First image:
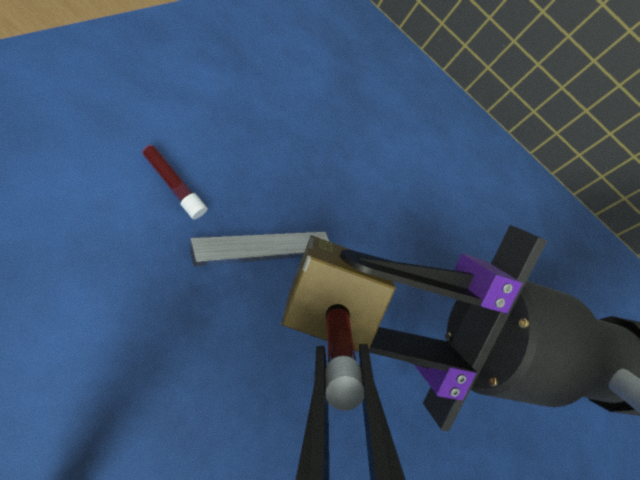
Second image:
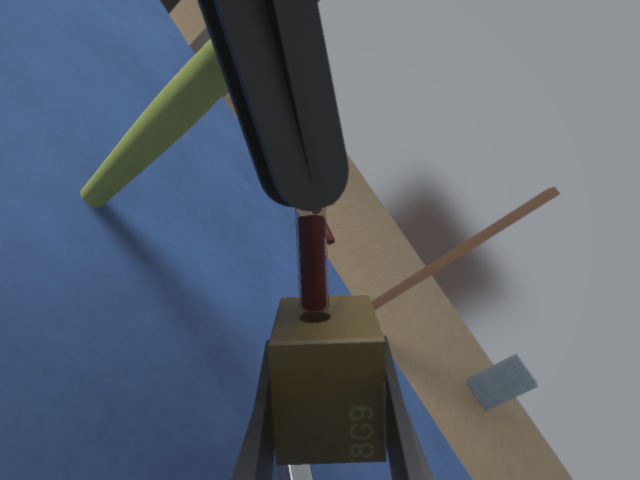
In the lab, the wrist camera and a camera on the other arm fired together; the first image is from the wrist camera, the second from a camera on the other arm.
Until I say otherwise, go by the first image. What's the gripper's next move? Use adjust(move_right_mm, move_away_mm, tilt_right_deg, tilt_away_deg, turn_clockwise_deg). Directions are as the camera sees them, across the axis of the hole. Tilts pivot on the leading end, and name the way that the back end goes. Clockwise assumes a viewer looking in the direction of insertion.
adjust(0.0, 0.0, -1, 0, 0)
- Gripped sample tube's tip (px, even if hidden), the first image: (337, 318)
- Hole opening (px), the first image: (337, 315)
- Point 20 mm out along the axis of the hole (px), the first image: (339, 336)
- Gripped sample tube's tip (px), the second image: (314, 309)
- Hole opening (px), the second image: (314, 316)
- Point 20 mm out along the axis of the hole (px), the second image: (312, 258)
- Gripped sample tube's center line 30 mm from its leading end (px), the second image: (310, 220)
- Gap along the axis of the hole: 3 mm
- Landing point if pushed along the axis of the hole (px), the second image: (314, 316)
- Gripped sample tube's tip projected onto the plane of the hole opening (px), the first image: (337, 315)
